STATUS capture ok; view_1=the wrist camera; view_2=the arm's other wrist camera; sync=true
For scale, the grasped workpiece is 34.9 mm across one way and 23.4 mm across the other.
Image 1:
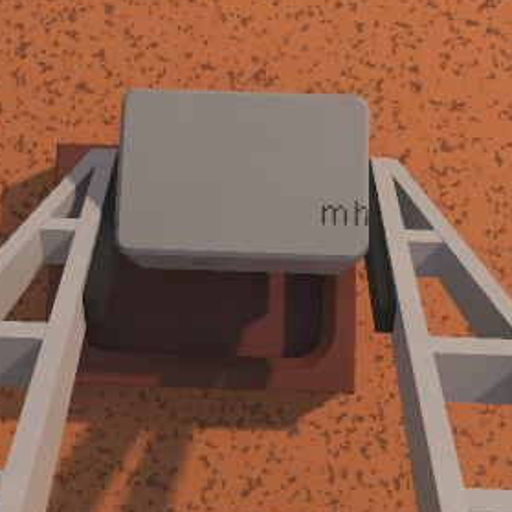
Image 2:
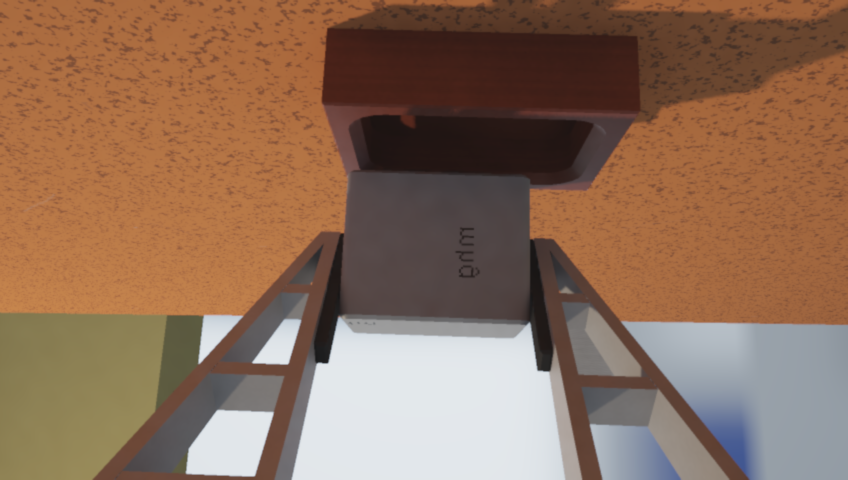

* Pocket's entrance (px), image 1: (202,265)
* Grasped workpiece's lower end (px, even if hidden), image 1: (242,201)
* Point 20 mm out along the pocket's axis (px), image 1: (197,255)
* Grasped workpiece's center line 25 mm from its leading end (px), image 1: (242,176)
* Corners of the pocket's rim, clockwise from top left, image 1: (85,173), (326,181), (323,360), (74,350)
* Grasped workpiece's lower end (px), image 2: (438,190)
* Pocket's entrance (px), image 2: (473,153)
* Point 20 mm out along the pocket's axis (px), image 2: (471,255)
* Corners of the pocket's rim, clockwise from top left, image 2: (356,118), (600,125), (567,182), (371,176)
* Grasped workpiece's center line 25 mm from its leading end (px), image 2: (434,311)
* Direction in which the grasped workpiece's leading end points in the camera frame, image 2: [0.04, -0.97, 0.25]
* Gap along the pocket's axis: 4.0 mm
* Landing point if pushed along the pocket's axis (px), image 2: (438,171)
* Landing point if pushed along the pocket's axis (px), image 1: (241,204)
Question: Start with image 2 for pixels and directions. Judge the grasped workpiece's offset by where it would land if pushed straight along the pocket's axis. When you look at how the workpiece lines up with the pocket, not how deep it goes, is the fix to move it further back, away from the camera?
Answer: No
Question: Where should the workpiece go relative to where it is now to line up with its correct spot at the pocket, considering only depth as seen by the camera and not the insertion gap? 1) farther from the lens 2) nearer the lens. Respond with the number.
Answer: 2
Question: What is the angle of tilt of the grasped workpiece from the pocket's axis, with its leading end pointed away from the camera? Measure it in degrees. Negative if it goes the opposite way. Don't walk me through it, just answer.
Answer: 0
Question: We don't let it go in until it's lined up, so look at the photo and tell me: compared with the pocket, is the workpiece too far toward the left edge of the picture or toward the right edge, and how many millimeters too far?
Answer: Toward the left edge, 6.7 mm
